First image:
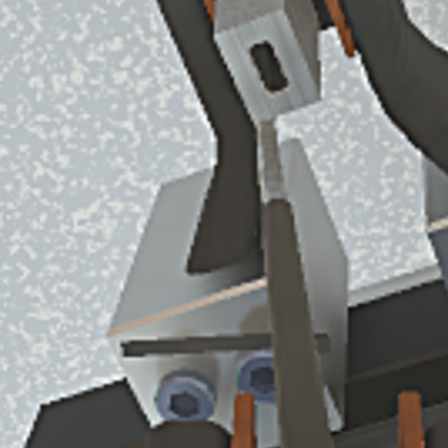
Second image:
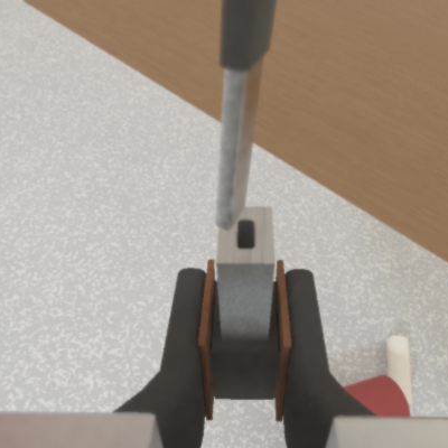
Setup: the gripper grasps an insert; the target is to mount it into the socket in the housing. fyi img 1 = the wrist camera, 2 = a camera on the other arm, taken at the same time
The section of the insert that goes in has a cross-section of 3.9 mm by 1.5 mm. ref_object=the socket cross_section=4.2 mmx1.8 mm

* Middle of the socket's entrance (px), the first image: [268, 68]
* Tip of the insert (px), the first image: [266, 143]
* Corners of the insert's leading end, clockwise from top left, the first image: [255, 119], [275, 118], [276, 166], [257, 167]
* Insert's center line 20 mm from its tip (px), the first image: [284, 284]
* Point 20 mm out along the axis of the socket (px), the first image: [265, 215]
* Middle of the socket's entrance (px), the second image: [245, 233]
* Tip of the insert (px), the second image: [230, 216]
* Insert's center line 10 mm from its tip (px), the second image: [240, 109]
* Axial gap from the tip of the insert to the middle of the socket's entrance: 5.3 mm
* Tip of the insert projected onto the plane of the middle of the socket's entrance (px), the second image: [231, 255]
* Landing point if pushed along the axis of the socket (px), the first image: [267, 108]

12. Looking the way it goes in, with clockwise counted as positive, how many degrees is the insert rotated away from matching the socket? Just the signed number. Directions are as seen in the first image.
+21

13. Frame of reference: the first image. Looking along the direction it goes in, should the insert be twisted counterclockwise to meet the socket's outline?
Yes.

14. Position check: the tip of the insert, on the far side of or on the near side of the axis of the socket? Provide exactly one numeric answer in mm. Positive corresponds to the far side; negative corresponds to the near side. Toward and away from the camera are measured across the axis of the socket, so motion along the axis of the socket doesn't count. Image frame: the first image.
3.3

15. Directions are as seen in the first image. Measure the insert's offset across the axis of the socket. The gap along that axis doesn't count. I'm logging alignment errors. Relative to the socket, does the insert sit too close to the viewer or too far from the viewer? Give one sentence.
It sits too far from the viewer.

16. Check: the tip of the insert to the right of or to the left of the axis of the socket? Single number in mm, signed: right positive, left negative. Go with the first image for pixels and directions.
-0.1

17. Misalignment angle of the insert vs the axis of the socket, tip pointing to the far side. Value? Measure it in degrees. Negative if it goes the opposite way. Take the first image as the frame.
5

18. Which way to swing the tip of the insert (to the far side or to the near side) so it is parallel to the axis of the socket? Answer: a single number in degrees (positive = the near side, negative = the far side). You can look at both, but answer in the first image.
5

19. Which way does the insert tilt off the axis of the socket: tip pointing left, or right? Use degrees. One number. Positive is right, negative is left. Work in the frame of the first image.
-4

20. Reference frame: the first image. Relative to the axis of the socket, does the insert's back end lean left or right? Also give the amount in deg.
4 degrees right

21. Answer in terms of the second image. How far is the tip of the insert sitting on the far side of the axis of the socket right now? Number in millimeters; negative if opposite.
-3.0

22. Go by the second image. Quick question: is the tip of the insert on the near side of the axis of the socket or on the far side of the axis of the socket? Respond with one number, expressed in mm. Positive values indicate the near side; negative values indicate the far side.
3.0

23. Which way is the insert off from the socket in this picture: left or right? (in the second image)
left

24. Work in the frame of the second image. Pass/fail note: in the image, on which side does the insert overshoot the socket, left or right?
Left
